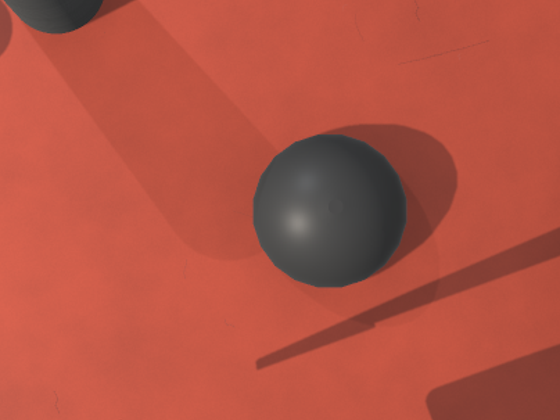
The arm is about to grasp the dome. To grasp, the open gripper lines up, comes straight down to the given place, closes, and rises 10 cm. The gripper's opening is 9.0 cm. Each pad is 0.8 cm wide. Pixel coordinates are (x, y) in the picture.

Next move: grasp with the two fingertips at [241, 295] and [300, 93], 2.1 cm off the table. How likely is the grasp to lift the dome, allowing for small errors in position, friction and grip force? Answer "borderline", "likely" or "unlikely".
unlikely
